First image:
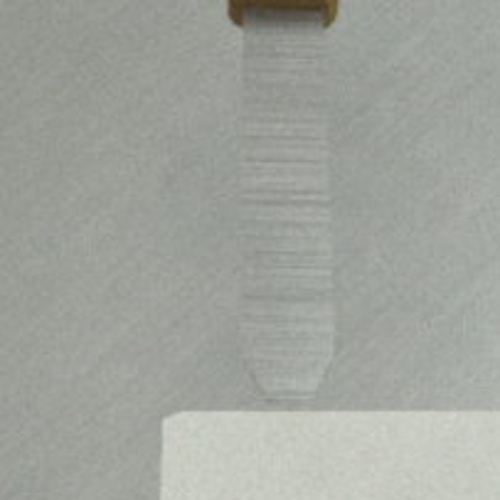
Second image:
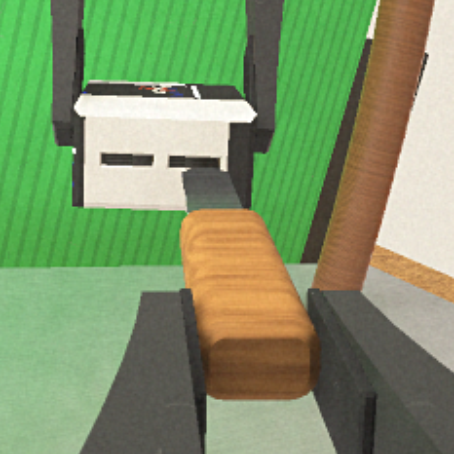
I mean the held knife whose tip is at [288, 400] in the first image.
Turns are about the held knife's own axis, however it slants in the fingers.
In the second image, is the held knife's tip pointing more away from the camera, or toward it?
away
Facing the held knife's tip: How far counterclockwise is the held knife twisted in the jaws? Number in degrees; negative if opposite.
0
